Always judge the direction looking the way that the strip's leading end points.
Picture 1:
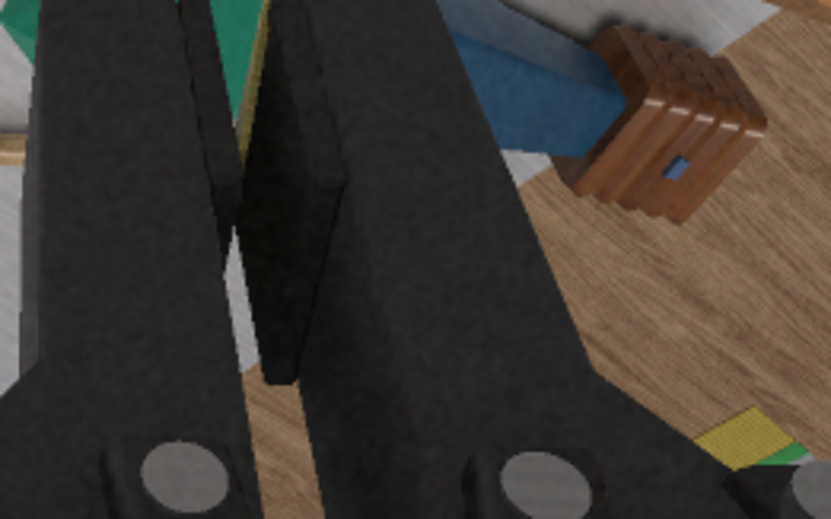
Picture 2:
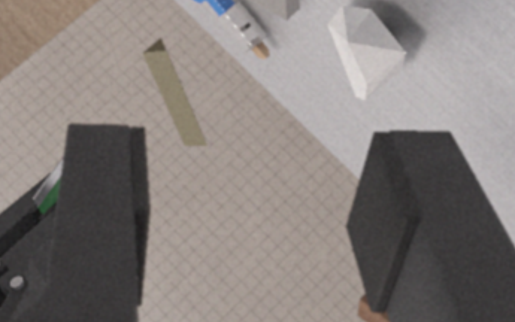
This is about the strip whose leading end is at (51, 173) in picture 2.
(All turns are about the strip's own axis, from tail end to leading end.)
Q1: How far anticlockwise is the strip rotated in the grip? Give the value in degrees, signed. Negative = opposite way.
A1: -15

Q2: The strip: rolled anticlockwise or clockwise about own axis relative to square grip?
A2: Clockwise

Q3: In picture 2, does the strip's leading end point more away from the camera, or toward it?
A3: Toward
